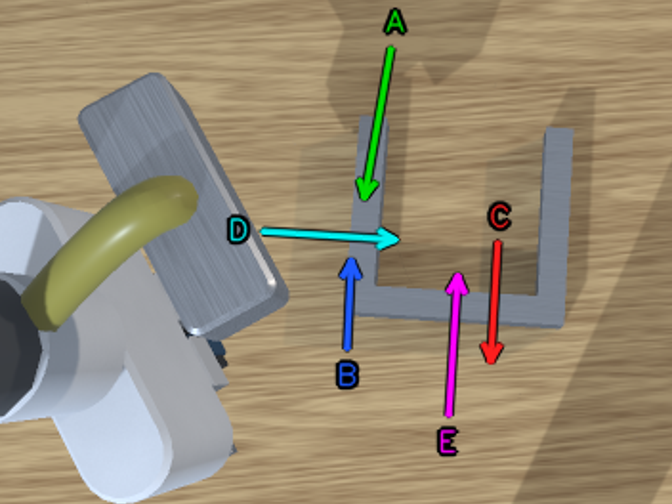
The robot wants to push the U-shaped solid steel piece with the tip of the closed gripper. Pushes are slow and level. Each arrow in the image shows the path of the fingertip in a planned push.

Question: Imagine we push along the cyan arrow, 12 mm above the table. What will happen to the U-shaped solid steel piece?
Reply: It slides along with almost no turn.
